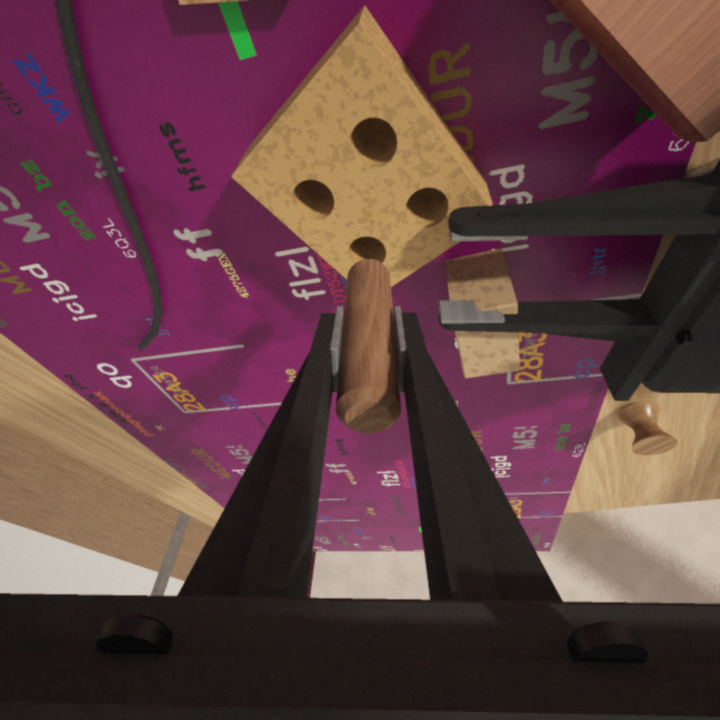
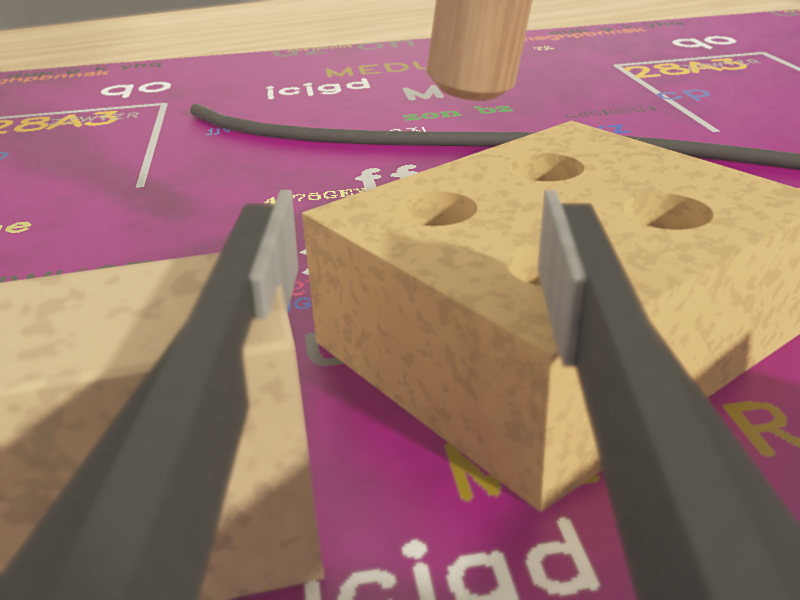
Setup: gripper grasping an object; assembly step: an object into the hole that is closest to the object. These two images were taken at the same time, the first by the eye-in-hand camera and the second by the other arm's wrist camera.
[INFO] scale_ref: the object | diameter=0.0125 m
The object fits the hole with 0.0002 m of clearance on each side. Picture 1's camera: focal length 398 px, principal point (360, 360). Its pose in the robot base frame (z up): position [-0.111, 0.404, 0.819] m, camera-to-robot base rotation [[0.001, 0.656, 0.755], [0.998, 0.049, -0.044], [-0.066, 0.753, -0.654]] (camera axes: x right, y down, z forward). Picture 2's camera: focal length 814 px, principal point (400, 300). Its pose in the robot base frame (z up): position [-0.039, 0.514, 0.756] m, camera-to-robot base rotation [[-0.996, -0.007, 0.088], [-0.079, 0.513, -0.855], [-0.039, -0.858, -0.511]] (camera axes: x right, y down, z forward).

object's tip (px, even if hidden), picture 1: (368, 275)
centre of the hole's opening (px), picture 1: (367, 253)
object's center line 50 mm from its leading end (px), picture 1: (368, 394)
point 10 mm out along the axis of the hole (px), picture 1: (365, 271)
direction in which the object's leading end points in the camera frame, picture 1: [0.02, -0.64, 0.77]
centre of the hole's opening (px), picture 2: (435, 208)
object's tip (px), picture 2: (468, 89)
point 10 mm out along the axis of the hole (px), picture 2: (434, 146)
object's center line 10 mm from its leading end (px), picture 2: (481, 16)
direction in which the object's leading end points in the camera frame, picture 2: [-0.12, 0.82, 0.56]
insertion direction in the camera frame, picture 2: [0.04, 0.86, 0.51]
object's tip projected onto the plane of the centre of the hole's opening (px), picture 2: (468, 211)
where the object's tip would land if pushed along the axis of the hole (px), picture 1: (371, 240)

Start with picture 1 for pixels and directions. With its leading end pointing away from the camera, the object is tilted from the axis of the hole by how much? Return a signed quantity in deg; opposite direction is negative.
+9.4

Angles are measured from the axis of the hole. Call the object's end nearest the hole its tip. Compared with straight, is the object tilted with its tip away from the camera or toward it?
It's tilted with its tip away from the camera.

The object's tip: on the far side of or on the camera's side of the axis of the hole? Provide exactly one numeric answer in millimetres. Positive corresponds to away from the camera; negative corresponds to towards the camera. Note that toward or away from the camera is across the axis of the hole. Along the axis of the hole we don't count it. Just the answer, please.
-5.1

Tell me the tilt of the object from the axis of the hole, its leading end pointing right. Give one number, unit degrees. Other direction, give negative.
-2.2

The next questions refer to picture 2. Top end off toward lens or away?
toward

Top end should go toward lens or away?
away
